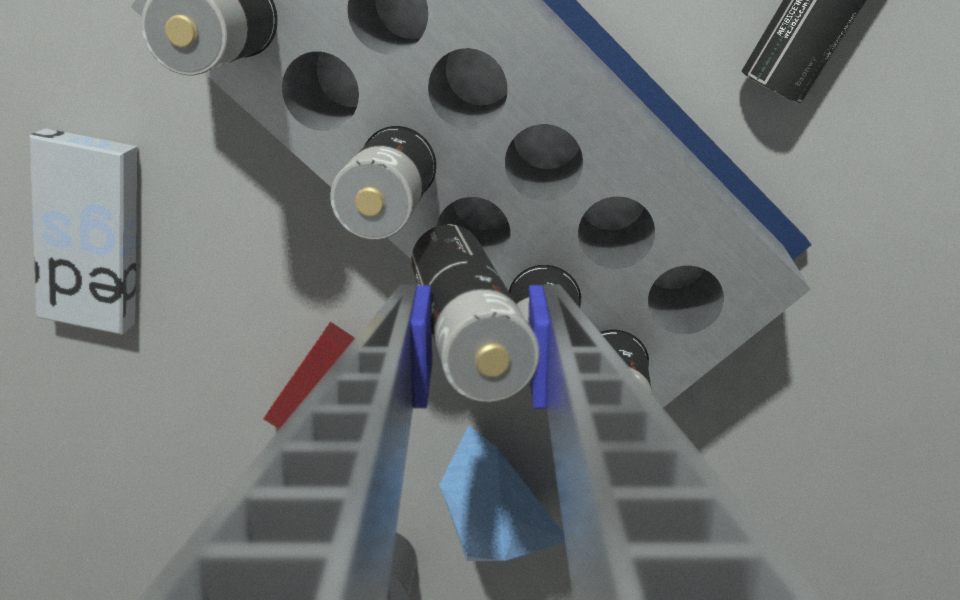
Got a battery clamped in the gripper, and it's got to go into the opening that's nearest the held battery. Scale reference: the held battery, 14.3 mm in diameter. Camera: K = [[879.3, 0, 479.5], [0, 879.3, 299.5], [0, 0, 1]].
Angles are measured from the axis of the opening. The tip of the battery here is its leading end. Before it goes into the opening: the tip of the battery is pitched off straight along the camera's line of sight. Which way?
Away from the lens
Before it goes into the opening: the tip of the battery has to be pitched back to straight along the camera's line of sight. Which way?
Toward the lens
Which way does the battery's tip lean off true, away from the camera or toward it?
Away
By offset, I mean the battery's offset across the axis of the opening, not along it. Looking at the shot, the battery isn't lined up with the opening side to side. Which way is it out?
Left
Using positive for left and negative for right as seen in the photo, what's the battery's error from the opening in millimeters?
+3.1 mm
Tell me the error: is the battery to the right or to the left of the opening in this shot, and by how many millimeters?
To the left, 3.1 millimeters
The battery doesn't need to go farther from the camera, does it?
No, it doesn't.
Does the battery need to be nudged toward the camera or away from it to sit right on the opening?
Toward it
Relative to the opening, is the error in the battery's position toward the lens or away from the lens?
Away from the lens
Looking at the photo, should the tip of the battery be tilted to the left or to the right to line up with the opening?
To the right.
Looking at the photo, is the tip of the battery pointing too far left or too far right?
It's pointing too far left.
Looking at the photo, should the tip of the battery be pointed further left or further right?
It should be pointed further right.
